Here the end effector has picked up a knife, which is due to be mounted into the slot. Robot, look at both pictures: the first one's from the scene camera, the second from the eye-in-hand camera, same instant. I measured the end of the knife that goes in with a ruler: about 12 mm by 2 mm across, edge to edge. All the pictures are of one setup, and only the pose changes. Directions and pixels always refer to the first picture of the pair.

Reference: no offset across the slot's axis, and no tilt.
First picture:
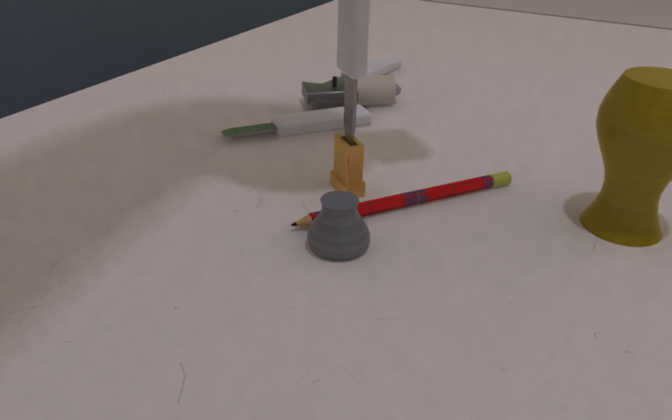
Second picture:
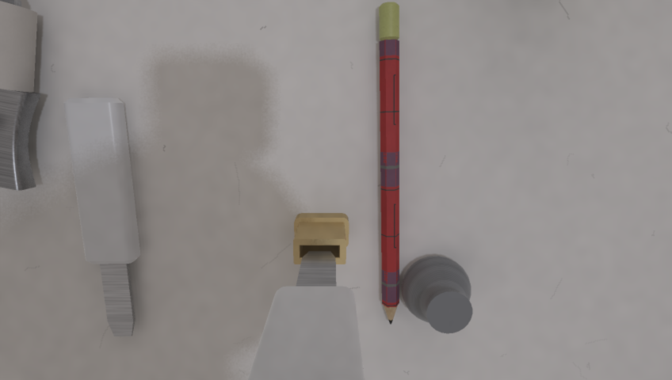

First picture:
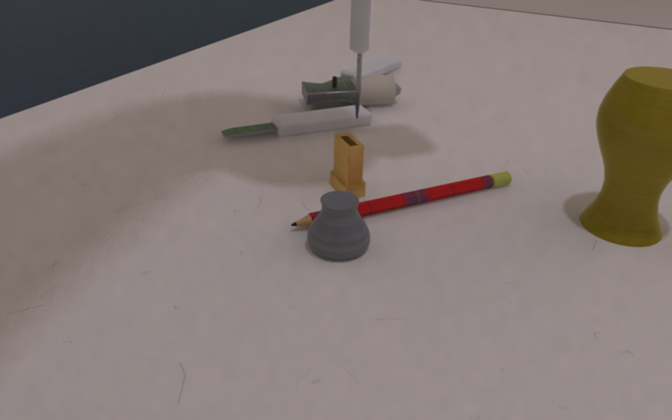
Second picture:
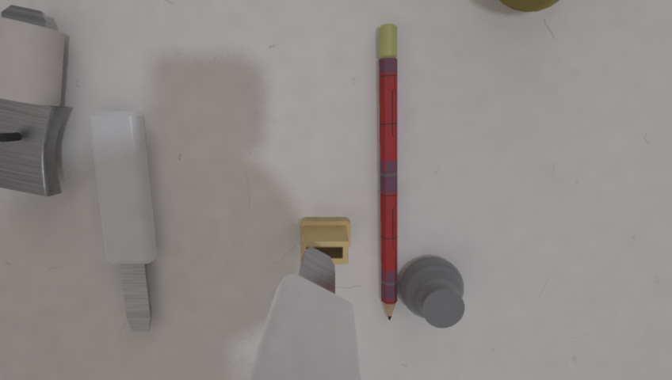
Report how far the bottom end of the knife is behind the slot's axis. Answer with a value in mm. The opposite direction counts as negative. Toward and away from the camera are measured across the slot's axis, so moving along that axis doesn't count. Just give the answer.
3.6
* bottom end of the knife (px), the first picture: (357,115)
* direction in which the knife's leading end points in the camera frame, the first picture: [-0.03, 0.86, 0.51]

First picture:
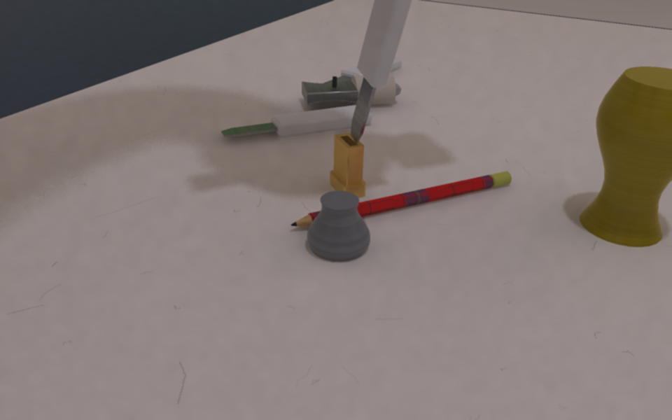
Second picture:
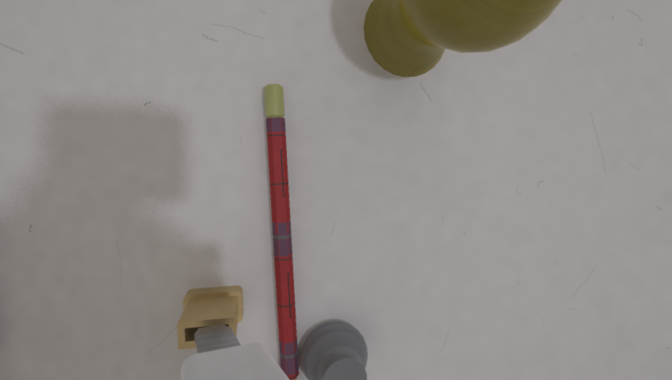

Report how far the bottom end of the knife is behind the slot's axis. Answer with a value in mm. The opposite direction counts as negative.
-0.3
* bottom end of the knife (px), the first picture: (354,138)
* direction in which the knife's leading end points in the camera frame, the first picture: [-0.22, 0.76, 0.61]

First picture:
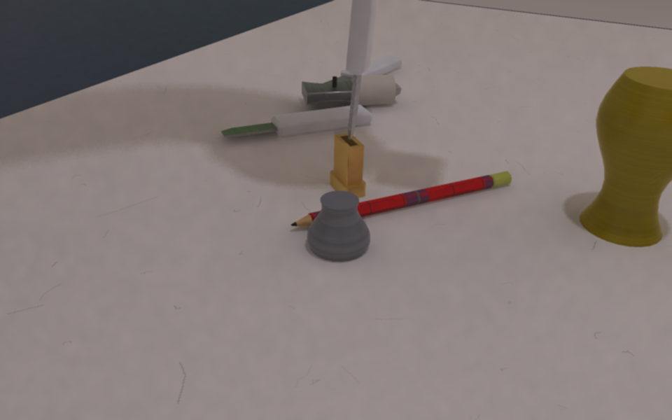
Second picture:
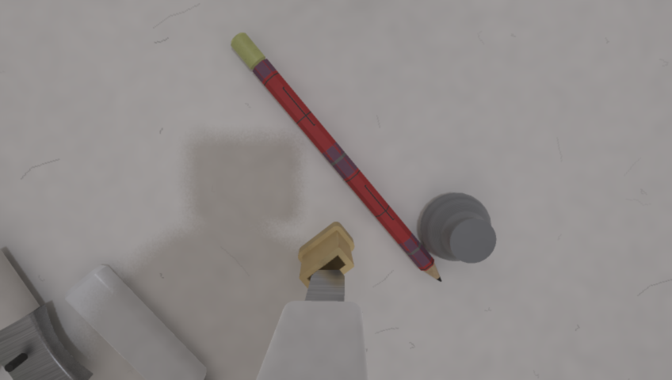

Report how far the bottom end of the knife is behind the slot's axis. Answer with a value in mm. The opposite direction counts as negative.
-1.2
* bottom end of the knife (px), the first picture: (351,137)
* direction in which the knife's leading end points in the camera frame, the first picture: [-0.09, 0.88, 0.46]

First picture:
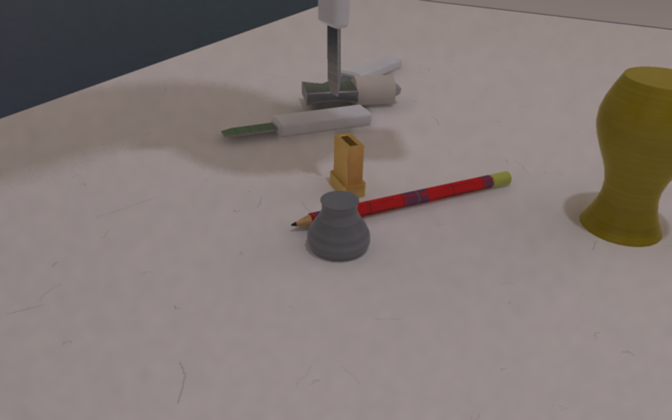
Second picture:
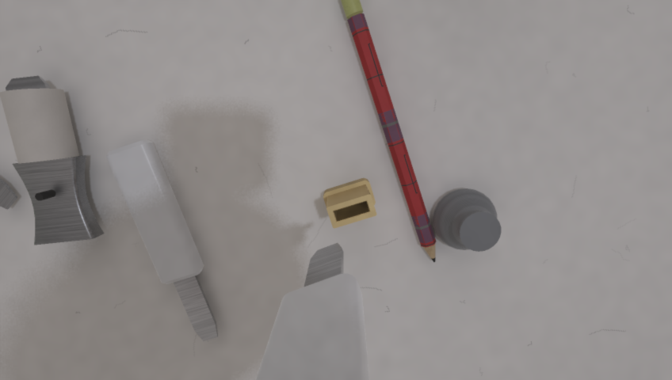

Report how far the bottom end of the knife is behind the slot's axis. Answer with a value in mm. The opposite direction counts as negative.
9.0
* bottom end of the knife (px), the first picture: (334,94)
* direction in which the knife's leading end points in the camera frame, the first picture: [-0.01, 0.88, 0.48]

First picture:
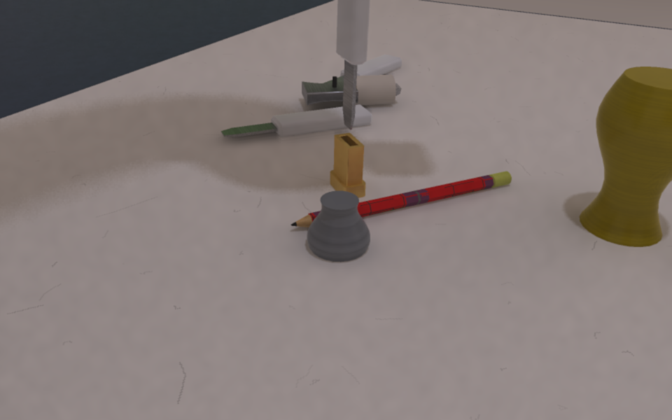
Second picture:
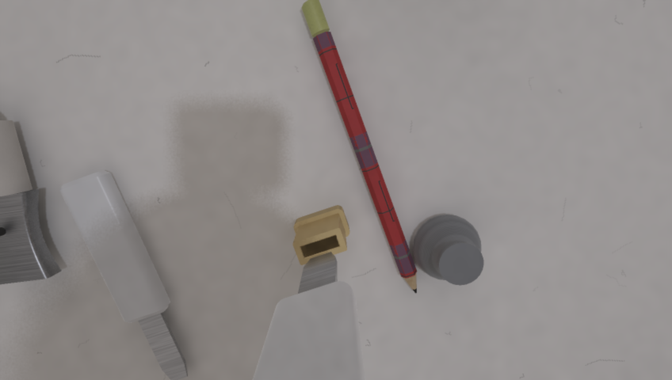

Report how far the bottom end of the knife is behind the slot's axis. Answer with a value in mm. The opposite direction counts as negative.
-0.8
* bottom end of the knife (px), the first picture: (348,127)
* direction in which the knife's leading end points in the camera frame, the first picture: [-0.04, 0.86, 0.50]
